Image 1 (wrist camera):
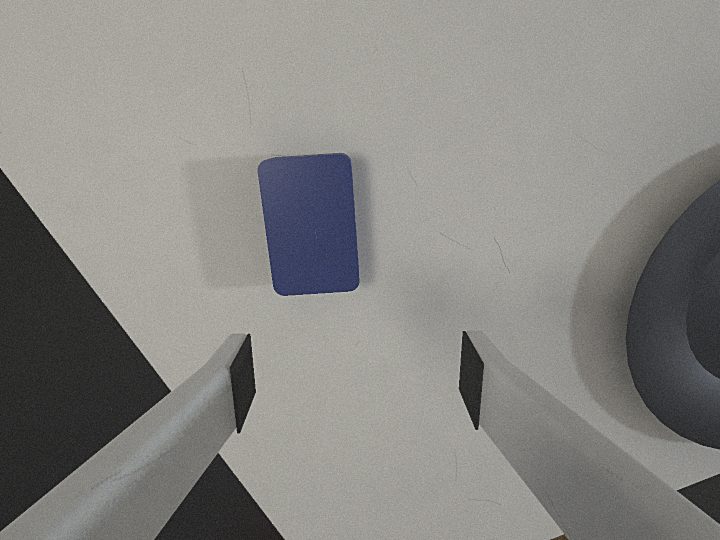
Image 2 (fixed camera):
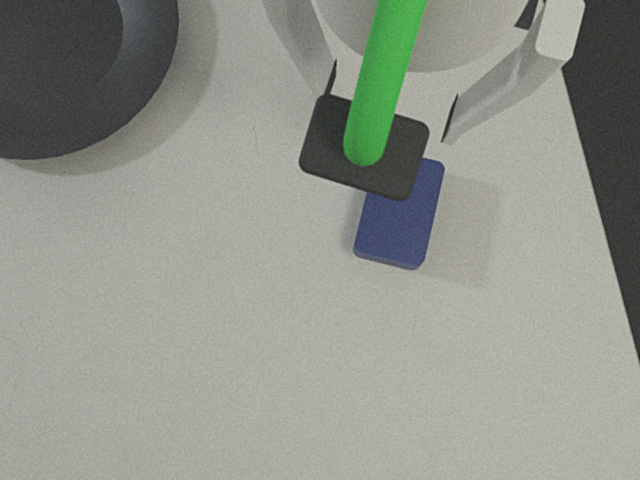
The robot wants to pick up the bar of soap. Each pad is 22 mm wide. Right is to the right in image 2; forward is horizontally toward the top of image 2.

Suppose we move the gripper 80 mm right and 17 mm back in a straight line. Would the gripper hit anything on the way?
No
